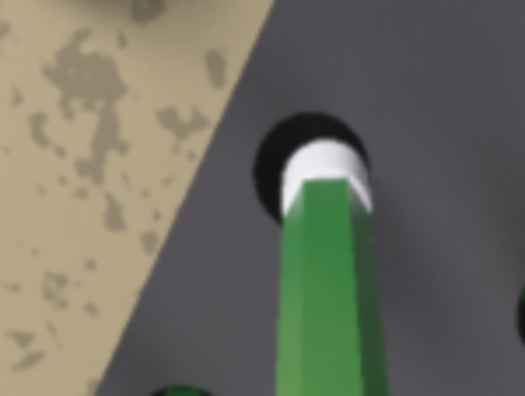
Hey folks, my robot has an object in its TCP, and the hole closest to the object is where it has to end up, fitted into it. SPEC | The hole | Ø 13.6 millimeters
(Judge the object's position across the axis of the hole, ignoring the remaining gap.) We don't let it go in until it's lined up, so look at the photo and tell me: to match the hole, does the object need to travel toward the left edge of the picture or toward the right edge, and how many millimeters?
Toward the left edge, 1.7 mm
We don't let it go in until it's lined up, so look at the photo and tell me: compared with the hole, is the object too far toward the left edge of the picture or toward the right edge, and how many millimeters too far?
Toward the right edge, 1.7 mm
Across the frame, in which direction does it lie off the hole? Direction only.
right
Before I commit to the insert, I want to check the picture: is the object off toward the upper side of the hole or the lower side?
It's off toward the lower side in the picture.
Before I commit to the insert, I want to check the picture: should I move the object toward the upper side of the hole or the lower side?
Move it toward the upper side in the picture.
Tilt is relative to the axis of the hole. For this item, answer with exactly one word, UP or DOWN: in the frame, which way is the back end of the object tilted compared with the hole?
DOWN
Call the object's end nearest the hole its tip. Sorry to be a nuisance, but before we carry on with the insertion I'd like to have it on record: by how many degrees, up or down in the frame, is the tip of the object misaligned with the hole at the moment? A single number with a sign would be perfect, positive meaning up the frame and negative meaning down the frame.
+9°
